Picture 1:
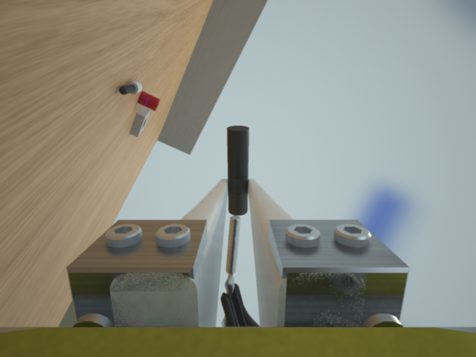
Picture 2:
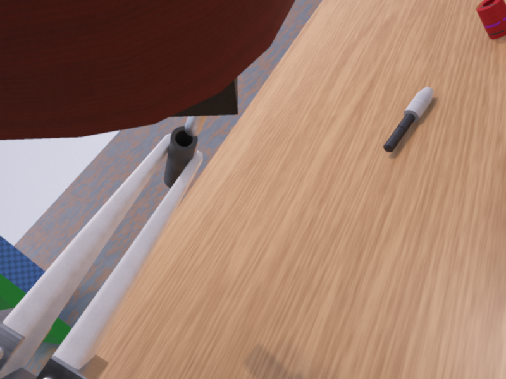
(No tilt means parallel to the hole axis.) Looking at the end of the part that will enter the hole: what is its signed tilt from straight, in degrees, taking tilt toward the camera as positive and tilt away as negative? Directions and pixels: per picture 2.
-8°
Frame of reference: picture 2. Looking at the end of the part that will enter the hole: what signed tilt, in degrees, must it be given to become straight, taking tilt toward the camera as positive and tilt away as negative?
8°
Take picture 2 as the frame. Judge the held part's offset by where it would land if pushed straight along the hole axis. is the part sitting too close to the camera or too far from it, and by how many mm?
too far from the camera, 2 mm
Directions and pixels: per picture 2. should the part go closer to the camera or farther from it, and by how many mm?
closer to the camera, 2 mm
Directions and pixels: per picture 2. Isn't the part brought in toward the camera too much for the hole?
No
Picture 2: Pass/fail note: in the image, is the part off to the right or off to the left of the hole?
Off to the right
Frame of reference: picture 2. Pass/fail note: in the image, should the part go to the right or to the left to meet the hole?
To the left
